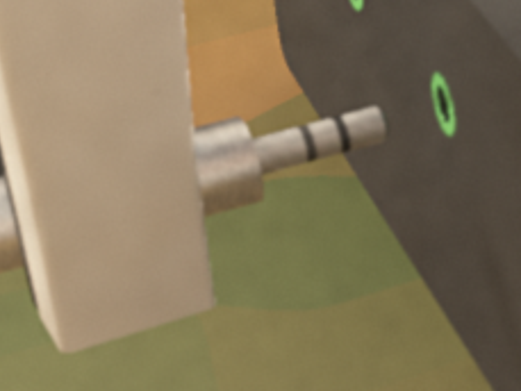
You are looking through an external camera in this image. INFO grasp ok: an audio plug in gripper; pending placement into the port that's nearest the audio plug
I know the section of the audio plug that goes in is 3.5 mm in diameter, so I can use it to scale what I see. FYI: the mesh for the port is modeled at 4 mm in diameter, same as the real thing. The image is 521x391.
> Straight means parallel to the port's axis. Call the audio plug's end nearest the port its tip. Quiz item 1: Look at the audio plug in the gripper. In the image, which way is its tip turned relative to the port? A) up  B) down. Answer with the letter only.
A
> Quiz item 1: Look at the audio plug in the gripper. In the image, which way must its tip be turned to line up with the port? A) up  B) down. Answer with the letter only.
B
